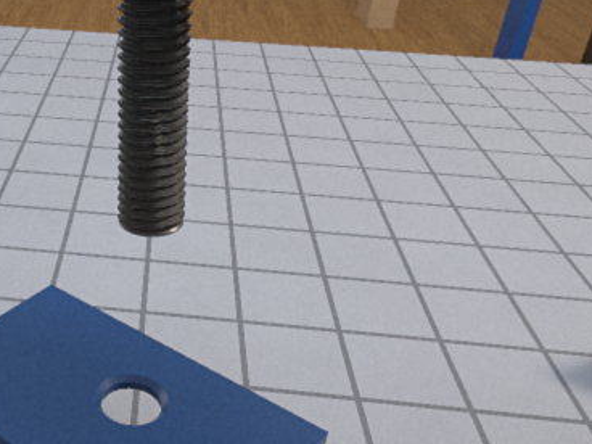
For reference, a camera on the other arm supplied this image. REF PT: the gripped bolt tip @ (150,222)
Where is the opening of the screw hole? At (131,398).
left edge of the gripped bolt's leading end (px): (120,221)
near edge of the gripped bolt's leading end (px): (149,237)
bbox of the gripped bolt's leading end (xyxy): [120, 209, 181, 237]
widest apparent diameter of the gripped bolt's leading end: 61 px
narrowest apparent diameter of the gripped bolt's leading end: 28 px
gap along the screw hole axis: 68.5 mm
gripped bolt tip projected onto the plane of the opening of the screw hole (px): (135,396)
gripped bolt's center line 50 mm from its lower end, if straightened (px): (165,58)
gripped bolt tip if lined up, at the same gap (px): (146,224)
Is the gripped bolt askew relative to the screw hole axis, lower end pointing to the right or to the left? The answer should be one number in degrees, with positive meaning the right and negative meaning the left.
4
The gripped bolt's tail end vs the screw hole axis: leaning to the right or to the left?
left
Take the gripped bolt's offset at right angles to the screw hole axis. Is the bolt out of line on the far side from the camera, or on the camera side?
On the far side from the camera, 1.3 mm.
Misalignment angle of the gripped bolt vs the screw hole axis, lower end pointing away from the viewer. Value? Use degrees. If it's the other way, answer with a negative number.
-3
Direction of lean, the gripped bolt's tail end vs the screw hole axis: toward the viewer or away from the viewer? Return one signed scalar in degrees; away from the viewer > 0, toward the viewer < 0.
3
